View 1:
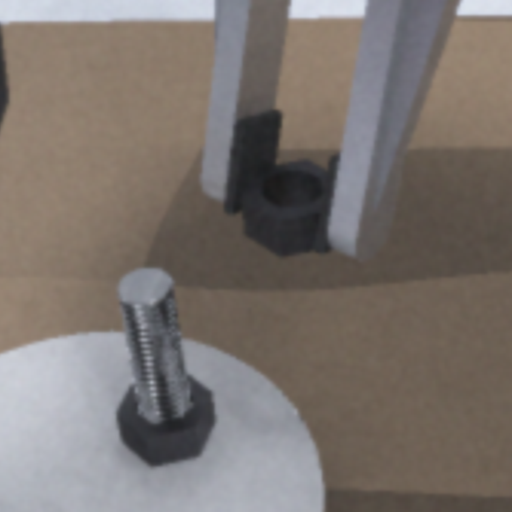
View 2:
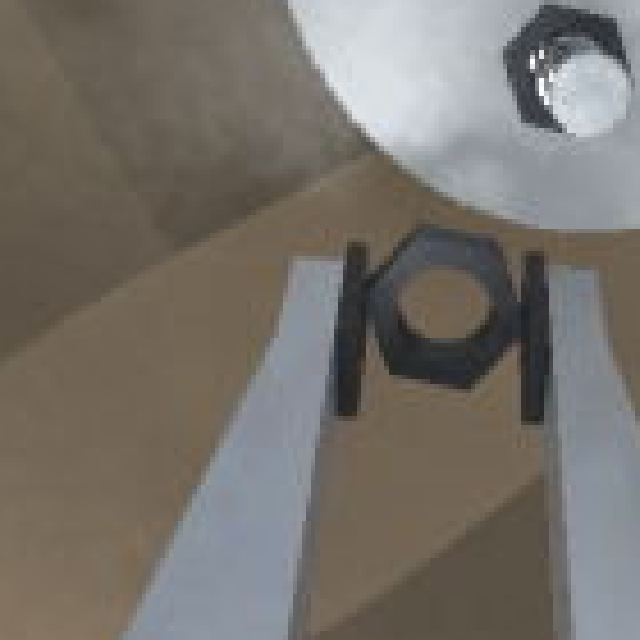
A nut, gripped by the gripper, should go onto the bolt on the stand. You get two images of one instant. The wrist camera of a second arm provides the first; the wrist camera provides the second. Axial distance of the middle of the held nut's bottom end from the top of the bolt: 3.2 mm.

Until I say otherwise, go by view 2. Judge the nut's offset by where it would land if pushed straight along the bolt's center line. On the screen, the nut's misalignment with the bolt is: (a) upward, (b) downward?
(b) downward
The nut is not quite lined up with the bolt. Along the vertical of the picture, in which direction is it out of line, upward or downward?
Downward
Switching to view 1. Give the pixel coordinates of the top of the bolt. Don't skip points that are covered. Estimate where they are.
[144, 284]
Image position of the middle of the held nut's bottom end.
[295, 226]
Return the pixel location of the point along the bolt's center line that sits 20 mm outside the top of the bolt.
[125, 169]
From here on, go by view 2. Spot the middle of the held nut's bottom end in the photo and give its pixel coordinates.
[444, 296]
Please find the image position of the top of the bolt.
[589, 94]
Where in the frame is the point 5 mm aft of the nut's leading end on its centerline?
[444, 310]
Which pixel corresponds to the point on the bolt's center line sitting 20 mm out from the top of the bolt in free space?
[614, 120]
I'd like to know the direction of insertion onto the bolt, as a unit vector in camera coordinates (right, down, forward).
[-0.03, -0.33, 0.94]
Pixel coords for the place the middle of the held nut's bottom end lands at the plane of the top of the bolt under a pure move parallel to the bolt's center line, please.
[445, 288]
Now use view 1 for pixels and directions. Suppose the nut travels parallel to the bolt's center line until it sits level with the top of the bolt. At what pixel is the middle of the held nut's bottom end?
[296, 244]
